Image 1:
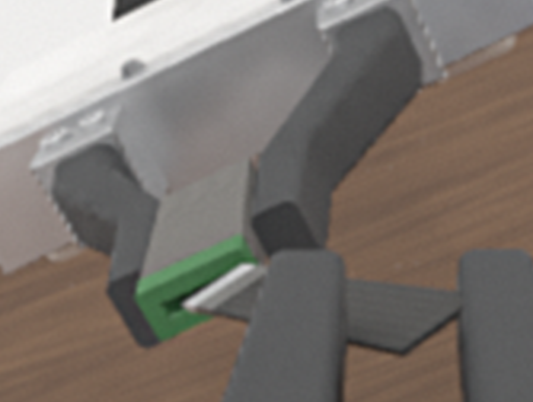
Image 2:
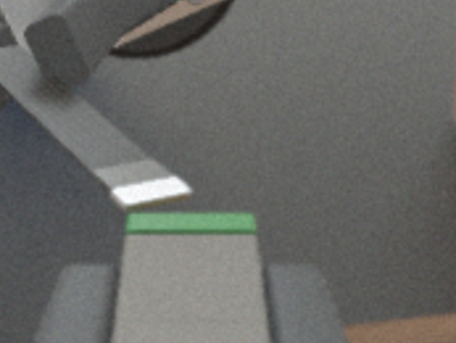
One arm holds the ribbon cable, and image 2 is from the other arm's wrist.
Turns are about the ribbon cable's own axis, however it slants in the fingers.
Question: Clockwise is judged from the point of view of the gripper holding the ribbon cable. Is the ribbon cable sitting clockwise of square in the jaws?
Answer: no
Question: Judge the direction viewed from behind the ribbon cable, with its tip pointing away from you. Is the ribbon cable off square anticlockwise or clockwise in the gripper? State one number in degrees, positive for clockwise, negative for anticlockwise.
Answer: -31
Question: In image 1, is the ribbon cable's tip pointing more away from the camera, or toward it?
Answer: away
